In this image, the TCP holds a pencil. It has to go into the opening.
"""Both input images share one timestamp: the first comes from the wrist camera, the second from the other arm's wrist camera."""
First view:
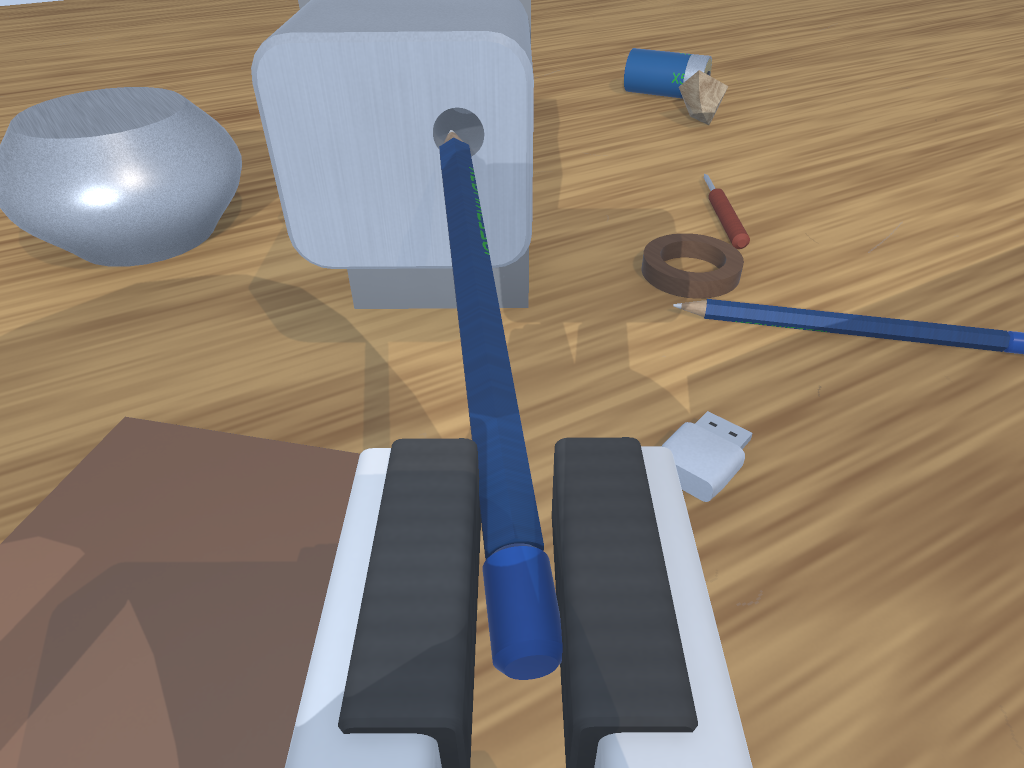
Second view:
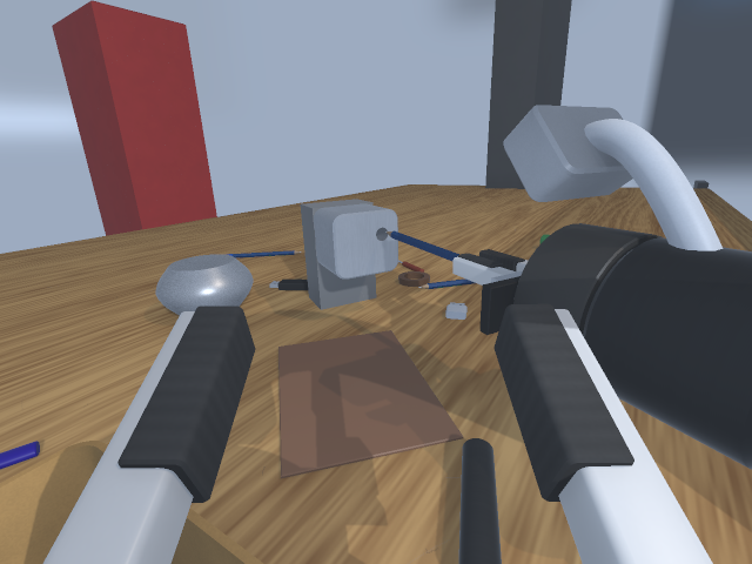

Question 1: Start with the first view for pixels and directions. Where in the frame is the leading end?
(451, 131)
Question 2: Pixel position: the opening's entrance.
(458, 134)
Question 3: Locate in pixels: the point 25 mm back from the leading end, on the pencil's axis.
(459, 185)
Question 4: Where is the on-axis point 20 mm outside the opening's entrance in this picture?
(452, 167)
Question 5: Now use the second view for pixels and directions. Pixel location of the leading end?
(385, 231)
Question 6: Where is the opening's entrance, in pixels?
(382, 234)
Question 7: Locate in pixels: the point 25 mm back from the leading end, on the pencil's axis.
(403, 238)
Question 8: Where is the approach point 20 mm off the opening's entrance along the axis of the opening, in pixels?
(393, 238)
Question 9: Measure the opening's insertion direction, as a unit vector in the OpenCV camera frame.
[-0.44, -0.26, 0.86]
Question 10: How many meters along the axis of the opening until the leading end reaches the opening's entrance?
0.0089 m
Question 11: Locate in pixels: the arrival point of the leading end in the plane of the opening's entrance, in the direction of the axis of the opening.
(381, 230)
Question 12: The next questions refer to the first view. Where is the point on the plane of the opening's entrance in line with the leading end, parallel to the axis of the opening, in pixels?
(453, 117)
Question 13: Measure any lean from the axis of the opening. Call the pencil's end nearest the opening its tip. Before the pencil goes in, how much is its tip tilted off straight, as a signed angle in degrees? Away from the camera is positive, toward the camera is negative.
-2°
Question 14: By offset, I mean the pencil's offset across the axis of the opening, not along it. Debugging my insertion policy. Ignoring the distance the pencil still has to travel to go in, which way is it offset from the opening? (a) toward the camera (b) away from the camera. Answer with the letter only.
a
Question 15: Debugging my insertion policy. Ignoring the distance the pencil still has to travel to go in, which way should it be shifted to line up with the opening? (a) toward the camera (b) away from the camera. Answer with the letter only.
b
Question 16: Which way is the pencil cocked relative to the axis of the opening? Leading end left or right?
left
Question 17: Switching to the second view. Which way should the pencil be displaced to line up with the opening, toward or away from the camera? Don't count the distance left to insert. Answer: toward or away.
away
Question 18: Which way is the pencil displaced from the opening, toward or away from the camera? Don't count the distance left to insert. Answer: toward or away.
toward
